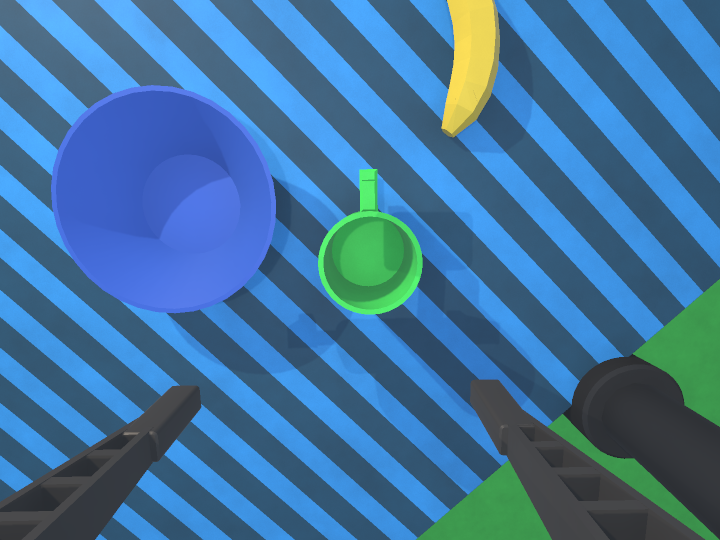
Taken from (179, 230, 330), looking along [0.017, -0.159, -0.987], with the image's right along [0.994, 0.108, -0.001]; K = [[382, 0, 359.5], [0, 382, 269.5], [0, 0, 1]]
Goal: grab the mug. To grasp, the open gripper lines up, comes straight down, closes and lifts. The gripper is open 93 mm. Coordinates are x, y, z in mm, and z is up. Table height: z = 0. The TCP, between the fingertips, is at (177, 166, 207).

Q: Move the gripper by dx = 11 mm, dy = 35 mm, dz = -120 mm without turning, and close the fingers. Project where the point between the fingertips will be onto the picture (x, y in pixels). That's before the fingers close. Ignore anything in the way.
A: (369, 255)

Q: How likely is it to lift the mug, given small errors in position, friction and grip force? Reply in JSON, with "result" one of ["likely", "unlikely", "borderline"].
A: {"result": "unlikely"}
